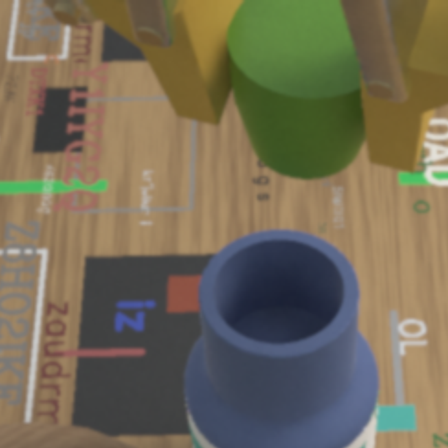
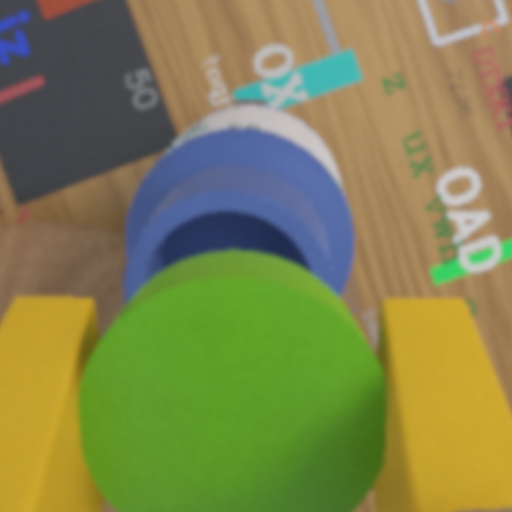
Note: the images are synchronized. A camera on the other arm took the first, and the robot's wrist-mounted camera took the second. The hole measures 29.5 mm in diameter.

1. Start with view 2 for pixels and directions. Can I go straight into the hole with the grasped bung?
Not yet. Swing the grasped bung's rear end 2° left, pivoting on its leading end. Move the grasped bung 2 mm left and 8 mm away from the camera. Then slide it straight in.

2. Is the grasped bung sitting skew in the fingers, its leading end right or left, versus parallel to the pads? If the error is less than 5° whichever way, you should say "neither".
neither

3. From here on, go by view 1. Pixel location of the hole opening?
(278, 290)

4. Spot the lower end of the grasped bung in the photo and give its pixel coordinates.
(306, 137)

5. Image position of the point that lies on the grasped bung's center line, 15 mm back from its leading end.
(309, 78)

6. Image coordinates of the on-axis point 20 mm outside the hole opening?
(276, 230)

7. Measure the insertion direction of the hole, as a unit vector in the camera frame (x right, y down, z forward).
[0.02, 0.49, 0.87]

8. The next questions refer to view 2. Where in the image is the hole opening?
(228, 295)

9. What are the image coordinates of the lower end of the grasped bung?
(237, 338)

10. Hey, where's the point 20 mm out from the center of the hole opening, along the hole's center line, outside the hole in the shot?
(219, 336)

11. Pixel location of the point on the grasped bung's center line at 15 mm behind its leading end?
(235, 387)

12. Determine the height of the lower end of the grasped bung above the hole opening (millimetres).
41

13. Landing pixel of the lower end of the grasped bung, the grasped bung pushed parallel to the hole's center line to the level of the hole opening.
(250, 252)

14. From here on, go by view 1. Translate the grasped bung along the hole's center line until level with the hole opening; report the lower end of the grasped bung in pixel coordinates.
(306, 269)

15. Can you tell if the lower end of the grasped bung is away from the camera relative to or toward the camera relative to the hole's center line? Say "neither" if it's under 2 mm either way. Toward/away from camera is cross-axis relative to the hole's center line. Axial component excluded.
Away

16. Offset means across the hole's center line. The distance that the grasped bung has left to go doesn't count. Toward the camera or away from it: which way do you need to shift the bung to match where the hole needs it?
Toward
